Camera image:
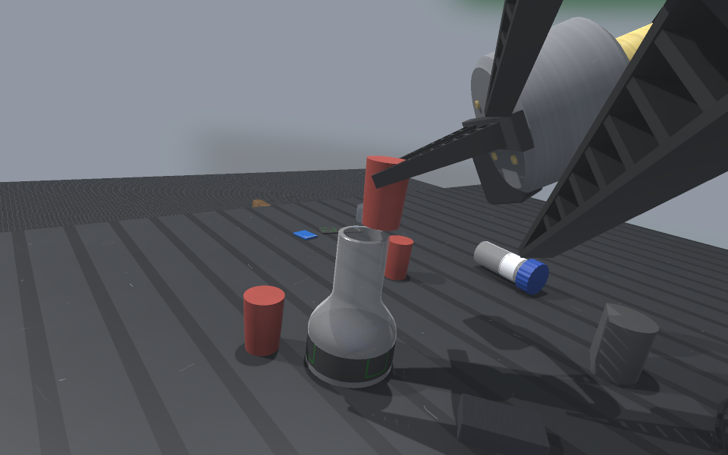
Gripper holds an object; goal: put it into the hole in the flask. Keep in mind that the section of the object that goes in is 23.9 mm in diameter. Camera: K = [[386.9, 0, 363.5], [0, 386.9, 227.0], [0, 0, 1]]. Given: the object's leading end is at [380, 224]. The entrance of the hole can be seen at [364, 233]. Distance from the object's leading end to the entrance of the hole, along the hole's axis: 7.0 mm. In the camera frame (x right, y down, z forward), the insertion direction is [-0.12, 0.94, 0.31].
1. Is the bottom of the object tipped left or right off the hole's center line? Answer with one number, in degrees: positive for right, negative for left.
0

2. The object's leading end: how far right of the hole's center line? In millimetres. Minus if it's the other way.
8.8

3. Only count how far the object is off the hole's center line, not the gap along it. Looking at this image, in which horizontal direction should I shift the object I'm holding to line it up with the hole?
To the left.
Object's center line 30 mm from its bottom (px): [387, 173]
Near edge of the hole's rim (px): [362, 241]
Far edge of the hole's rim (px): [365, 227]
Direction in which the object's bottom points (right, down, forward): [-0.12, 0.94, 0.31]
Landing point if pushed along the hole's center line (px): [379, 235]
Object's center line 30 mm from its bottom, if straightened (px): [387, 173]
